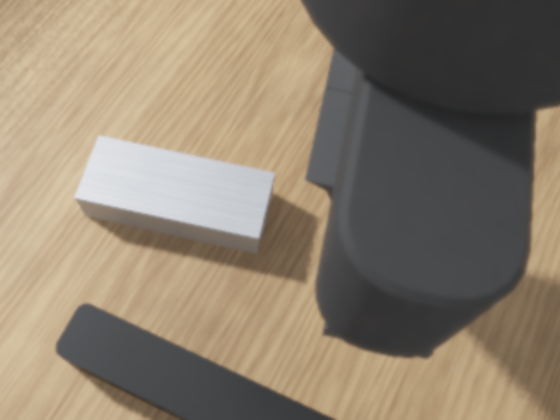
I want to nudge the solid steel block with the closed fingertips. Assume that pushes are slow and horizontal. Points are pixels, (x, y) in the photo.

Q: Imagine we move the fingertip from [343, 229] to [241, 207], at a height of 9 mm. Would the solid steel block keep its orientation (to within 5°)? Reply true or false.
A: true
